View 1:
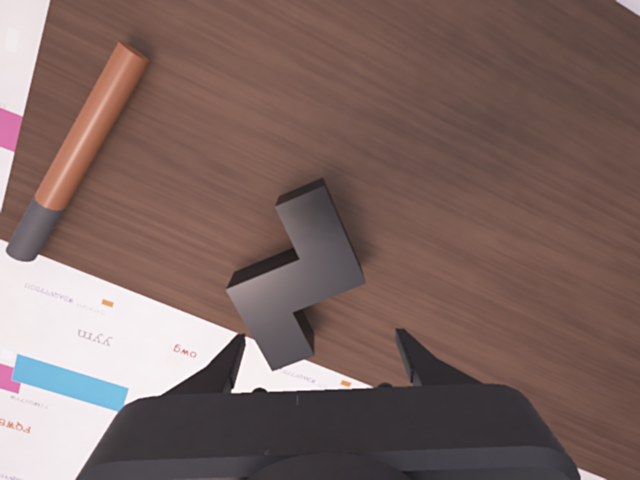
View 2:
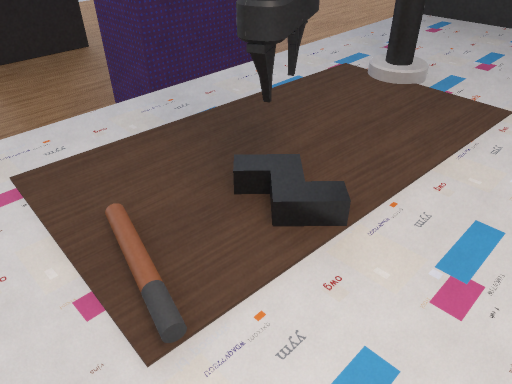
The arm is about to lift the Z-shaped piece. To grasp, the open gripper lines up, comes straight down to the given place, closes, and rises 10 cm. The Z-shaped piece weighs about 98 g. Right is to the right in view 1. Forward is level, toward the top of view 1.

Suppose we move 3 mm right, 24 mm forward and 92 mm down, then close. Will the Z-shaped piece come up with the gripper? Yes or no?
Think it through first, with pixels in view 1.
Open fingertips: (273, 216) and (372, 213)
Their height above the table: 8 mm
Way in: clear.
The fingers overlap it by 18 mm from their tips.
Width at the pads: 31 mm
Once gripped, the pads press on it about 15° from head-on.
Weight: about 98 g
Center of mass: (296, 277), 39 mm horizontally from the middle of where it's gripped
The pads can hold that.
Answer: Yes
